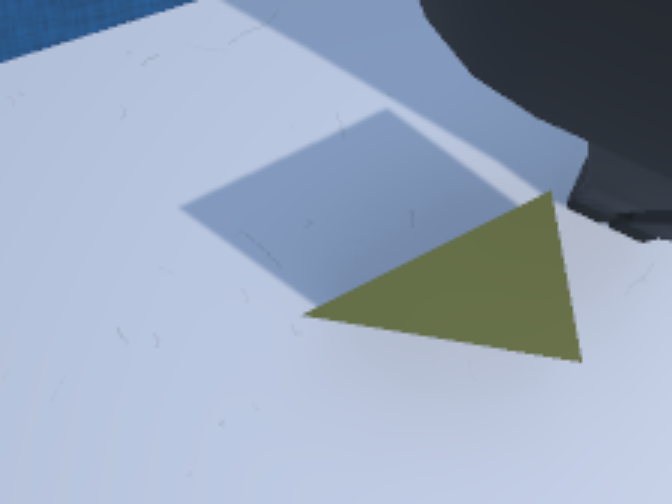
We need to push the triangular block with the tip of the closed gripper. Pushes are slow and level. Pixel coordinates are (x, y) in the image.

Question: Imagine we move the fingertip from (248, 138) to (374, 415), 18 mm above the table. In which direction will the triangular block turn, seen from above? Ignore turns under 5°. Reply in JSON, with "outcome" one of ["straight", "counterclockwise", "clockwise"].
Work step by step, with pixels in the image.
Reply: In the image, it goes mostly down.
The center of mass is at (474, 290).
The push's line passes left of the center of mass.
Pushing down, left of the center of mass, turns it counterclockwise.
Answer: {"outcome": "counterclockwise"}
